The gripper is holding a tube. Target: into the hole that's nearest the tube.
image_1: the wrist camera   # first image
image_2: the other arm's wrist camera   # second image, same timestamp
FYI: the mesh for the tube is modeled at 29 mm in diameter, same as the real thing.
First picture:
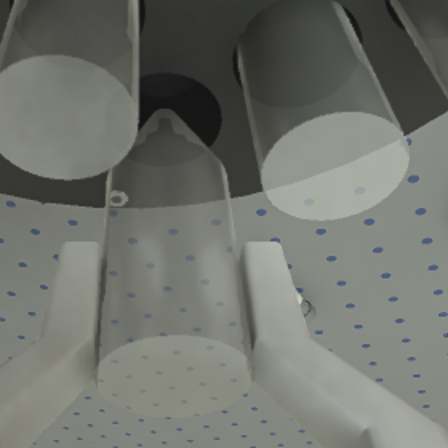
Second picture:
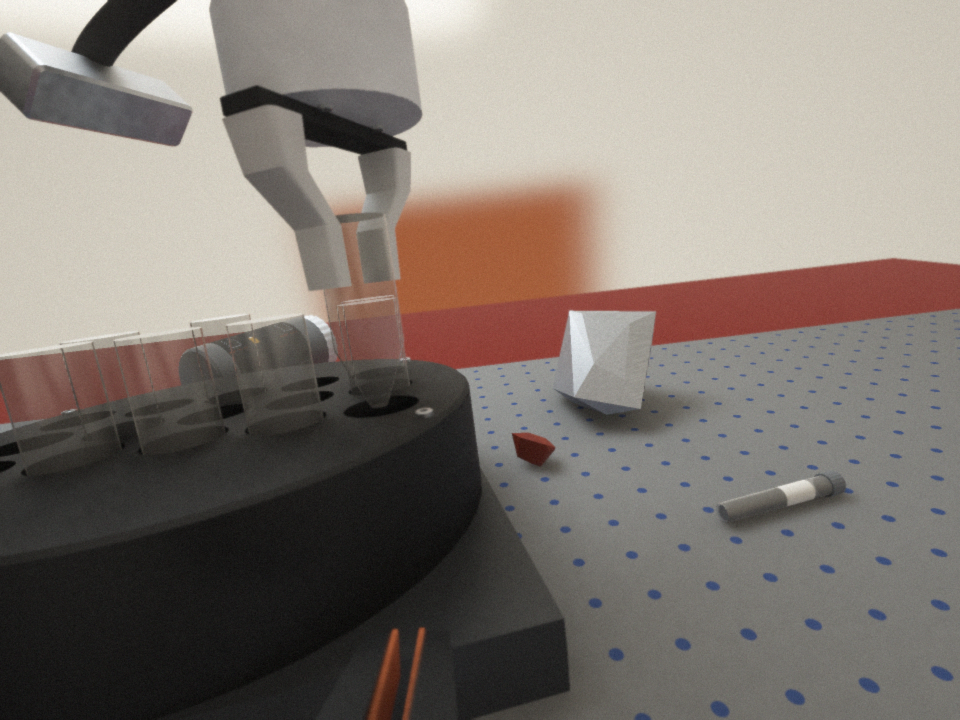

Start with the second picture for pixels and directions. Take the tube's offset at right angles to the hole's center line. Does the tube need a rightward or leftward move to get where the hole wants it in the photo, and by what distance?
Rightward, 1 mm
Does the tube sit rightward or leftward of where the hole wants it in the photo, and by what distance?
Leftward, 1 mm
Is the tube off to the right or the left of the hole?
It's off to the left.
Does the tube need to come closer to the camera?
Yes.
